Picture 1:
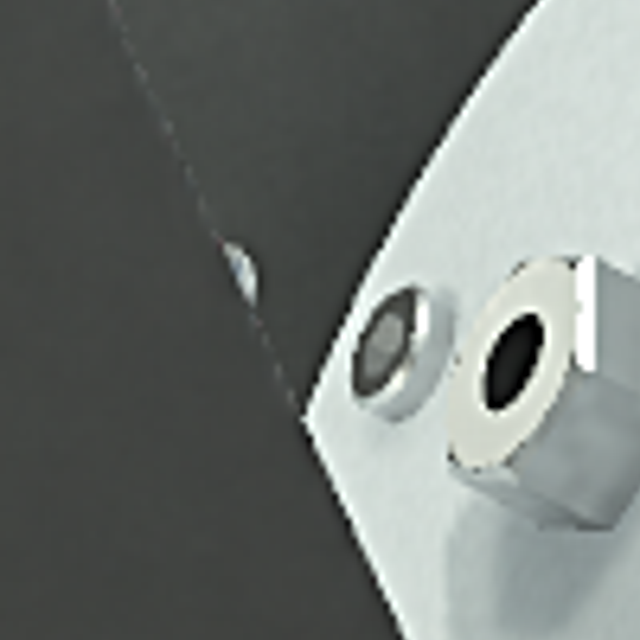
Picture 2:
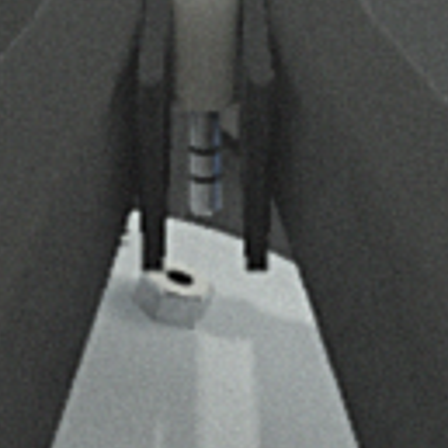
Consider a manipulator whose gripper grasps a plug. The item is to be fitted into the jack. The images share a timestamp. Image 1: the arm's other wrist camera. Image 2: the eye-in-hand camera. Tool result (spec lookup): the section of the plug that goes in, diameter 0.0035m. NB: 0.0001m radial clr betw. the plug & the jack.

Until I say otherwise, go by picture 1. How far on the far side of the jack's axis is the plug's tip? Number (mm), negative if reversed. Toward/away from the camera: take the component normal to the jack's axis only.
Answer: -4
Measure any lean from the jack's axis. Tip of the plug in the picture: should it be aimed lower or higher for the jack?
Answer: lower
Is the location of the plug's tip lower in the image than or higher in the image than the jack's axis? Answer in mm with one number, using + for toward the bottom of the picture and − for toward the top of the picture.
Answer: 2
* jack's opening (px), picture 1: (513, 362)
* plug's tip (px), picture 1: (243, 301)
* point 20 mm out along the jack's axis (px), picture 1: (38, 110)
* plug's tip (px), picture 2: (204, 210)
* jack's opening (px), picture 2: (179, 278)
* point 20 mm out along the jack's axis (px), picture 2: (230, 134)
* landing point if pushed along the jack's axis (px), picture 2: (174, 295)
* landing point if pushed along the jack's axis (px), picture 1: (529, 452)
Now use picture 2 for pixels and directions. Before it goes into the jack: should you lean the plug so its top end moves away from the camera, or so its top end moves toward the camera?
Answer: away
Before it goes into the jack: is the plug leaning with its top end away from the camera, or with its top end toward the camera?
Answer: toward
